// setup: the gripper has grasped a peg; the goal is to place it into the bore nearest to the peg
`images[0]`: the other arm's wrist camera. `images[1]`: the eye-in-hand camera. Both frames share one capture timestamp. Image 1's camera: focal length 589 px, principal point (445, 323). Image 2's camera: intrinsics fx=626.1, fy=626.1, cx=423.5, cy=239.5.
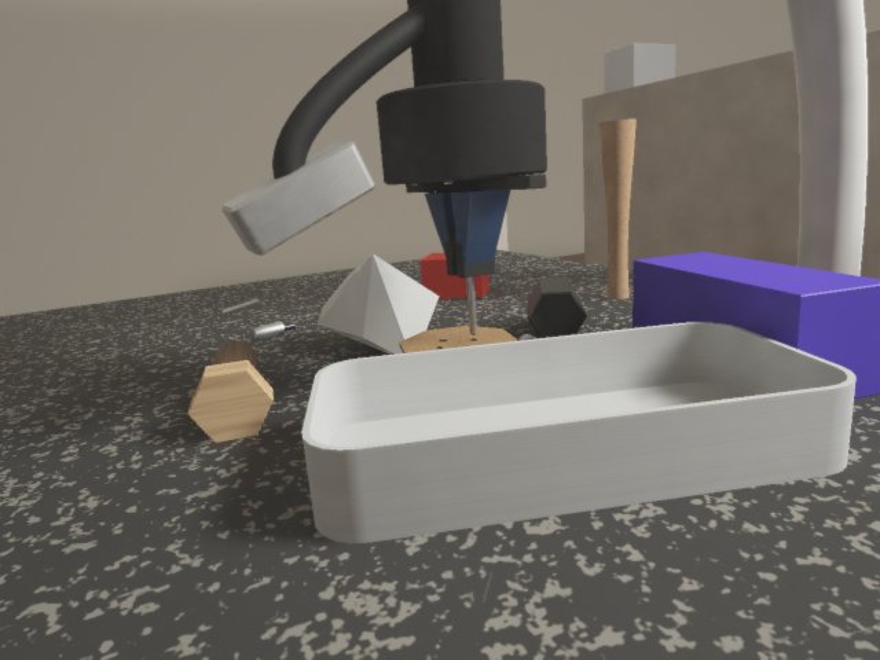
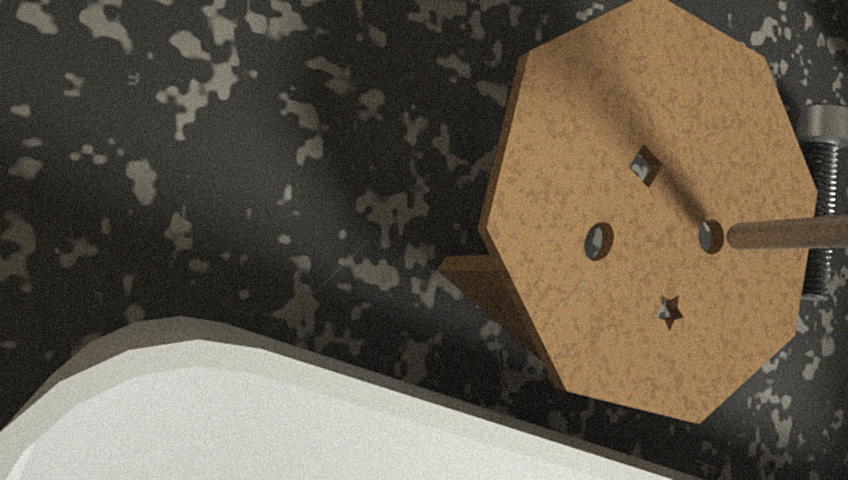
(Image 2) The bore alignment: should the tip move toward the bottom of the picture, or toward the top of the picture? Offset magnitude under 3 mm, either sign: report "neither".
neither
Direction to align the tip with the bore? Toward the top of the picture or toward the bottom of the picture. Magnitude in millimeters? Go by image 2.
0 mm
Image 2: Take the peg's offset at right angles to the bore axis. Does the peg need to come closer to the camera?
Yes.
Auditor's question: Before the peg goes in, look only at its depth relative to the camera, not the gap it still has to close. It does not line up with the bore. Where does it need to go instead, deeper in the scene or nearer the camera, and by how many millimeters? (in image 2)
Nearer the camera, 1 mm
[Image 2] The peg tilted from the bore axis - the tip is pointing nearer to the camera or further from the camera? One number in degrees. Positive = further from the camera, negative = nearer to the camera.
0
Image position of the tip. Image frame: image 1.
(473, 335)
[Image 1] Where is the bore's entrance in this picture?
(472, 339)
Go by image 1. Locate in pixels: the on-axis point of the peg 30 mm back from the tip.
(470, 281)
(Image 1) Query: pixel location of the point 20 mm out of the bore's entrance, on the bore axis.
(470, 304)
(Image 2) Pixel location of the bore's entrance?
(711, 236)
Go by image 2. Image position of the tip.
(729, 237)
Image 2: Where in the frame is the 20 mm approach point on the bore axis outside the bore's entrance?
(839, 228)
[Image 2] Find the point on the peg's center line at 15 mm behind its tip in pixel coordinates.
(826, 231)
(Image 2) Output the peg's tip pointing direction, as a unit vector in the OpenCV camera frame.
[-0.40, 0.04, 0.91]
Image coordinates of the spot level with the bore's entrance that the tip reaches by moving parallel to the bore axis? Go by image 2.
(715, 238)
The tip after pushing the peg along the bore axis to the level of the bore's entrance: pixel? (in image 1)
(473, 339)
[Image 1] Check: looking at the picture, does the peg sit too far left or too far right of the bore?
Too far right
